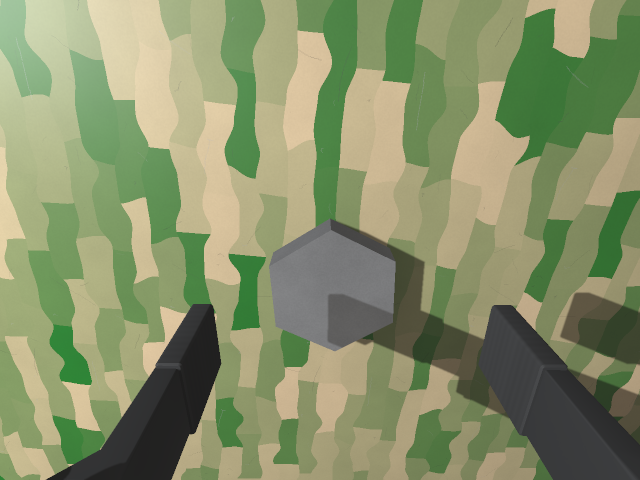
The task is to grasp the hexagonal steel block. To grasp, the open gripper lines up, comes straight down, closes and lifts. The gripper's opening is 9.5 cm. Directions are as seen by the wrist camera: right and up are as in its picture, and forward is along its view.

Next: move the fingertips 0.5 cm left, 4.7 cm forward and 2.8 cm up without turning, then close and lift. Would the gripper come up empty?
No

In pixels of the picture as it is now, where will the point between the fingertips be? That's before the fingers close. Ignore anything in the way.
[332, 251]

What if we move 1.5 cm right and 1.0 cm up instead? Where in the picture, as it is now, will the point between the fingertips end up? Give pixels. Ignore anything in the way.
[392, 306]

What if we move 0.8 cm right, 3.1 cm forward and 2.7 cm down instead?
[361, 375]
